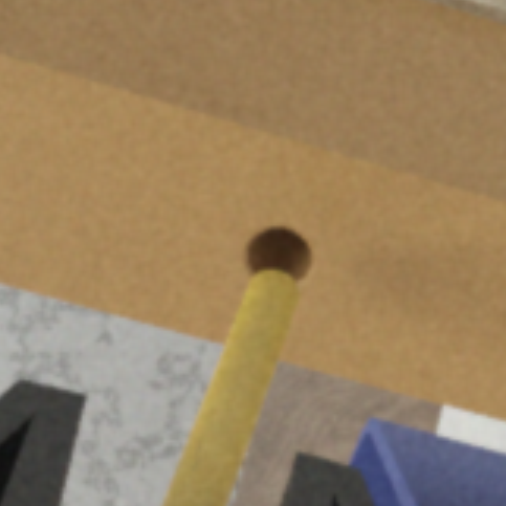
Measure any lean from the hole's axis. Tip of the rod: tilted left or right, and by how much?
Right by 4°
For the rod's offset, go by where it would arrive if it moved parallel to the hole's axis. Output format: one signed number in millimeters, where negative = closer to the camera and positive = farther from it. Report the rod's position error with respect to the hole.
-1
